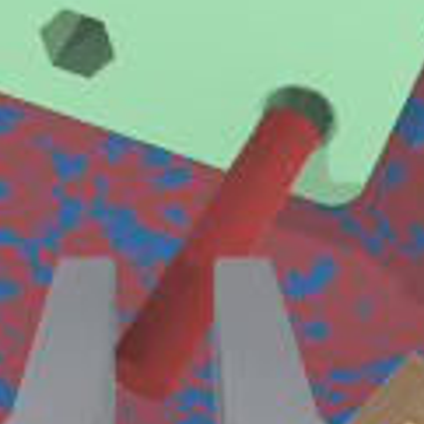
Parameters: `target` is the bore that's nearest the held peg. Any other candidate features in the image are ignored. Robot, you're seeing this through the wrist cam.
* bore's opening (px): [296, 119]
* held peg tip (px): [290, 128]
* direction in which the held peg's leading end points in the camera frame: [0.48, -0.70, 0.53]
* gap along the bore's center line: 1.7 mm
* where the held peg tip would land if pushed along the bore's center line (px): [292, 121]

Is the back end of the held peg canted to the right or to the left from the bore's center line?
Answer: left

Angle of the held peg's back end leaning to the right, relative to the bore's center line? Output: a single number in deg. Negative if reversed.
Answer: -14

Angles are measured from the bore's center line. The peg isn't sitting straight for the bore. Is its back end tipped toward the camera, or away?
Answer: Away

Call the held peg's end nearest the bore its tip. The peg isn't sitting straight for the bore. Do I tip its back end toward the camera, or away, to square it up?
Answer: Toward
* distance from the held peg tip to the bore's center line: 0.7 mm
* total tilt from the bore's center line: 21°
